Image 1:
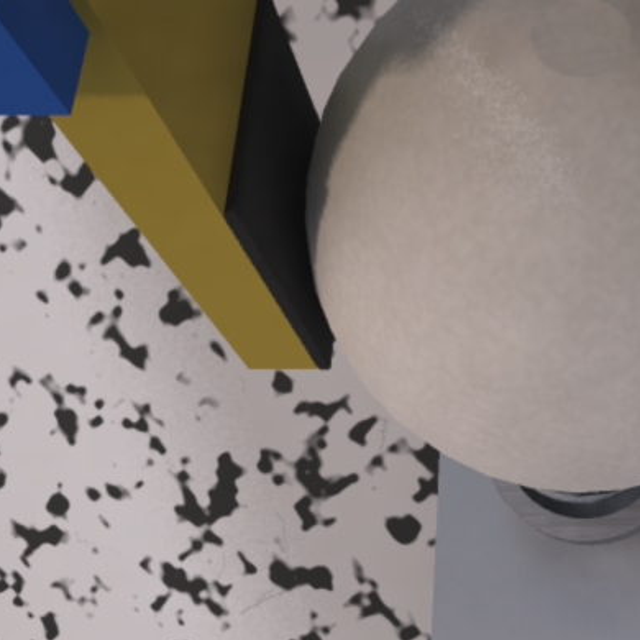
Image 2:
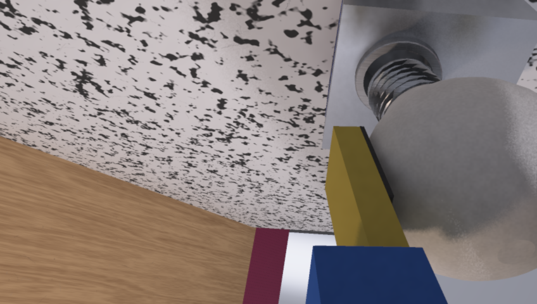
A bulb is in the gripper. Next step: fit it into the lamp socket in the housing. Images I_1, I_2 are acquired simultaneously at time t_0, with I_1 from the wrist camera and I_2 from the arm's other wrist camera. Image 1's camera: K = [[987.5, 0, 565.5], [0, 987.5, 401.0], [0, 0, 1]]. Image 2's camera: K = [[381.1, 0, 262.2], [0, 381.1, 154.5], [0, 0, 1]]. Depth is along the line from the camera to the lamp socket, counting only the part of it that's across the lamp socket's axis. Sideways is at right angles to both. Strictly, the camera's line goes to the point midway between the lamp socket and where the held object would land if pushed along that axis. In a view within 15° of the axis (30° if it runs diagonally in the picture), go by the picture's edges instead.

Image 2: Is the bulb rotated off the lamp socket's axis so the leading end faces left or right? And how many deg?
12° left
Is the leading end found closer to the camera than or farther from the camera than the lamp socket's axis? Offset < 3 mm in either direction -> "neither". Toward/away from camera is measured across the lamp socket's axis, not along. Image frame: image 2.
neither
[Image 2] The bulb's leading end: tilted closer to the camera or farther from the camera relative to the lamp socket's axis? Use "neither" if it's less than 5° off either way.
neither
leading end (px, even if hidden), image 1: (580, 425)
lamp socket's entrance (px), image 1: (586, 435)
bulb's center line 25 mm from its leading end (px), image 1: (580, 358)
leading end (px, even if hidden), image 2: (399, 88)
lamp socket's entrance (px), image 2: (397, 81)
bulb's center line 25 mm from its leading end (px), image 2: (421, 119)
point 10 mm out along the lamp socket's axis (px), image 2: (399, 93)
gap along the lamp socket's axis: 6 mm
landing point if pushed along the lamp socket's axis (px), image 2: (398, 81)
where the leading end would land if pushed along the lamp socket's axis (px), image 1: (587, 434)
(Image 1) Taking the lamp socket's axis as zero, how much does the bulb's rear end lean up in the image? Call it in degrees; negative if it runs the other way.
+5
